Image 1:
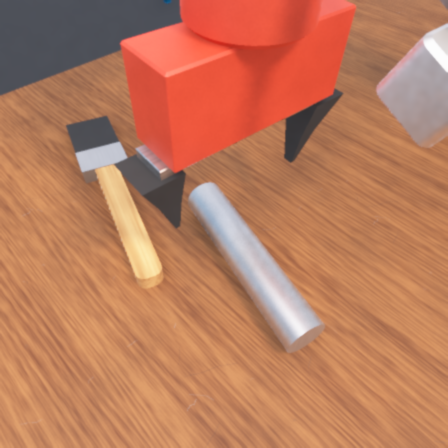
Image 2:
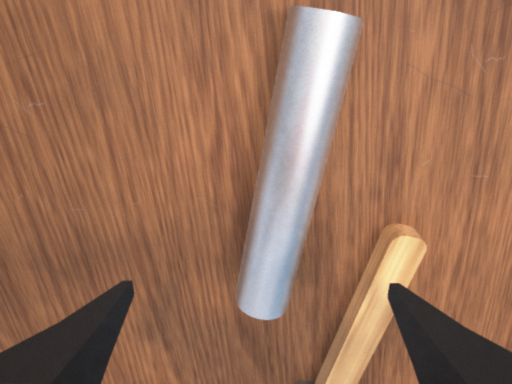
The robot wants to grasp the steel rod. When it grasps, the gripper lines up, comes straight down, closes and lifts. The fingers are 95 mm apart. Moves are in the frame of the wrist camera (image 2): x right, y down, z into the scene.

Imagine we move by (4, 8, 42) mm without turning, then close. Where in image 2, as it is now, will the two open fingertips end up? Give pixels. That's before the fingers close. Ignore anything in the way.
(170, 281) and (364, 283)

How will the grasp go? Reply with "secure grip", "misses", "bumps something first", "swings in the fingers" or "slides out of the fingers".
swings in the fingers

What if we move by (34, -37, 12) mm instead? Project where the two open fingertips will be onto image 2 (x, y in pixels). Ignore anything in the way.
(226, 188) and (461, 190)

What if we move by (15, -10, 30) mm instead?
(188, 247) and (396, 248)

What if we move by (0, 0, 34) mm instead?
(158, 267) and (361, 269)

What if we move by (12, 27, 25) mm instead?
(178, 333) and (393, 335)

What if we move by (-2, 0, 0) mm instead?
(129, 286) and (384, 289)
